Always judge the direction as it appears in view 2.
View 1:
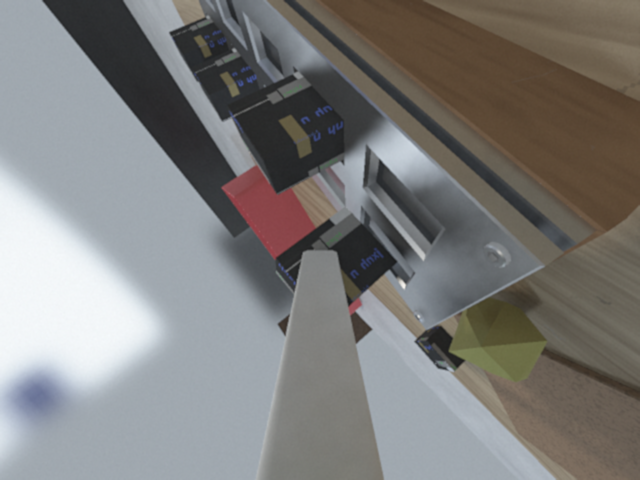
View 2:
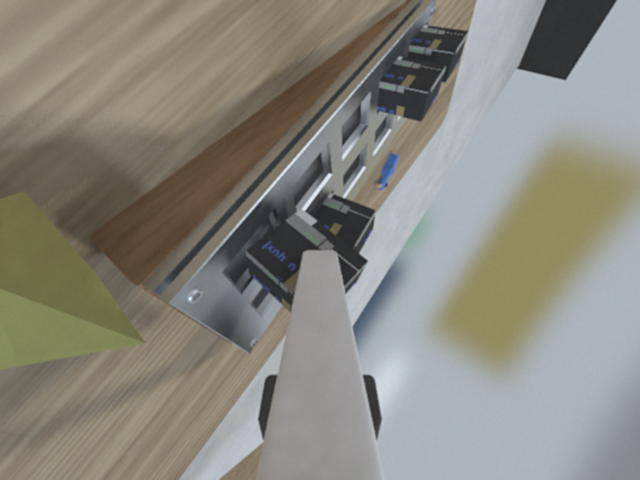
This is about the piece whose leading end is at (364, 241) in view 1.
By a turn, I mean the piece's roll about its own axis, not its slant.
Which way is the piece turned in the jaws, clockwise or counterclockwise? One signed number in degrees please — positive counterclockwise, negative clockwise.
-10
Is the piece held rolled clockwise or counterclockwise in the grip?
Clockwise
